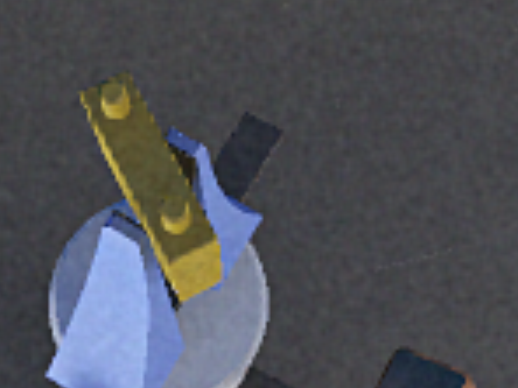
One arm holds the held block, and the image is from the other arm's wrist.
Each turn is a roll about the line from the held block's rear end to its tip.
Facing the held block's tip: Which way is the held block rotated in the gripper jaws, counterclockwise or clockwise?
Clockwise
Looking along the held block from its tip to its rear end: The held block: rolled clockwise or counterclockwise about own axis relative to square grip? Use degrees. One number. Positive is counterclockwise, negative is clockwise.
-31.7
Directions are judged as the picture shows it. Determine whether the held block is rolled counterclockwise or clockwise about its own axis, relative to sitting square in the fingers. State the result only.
Clockwise
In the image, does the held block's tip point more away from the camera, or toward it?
Toward
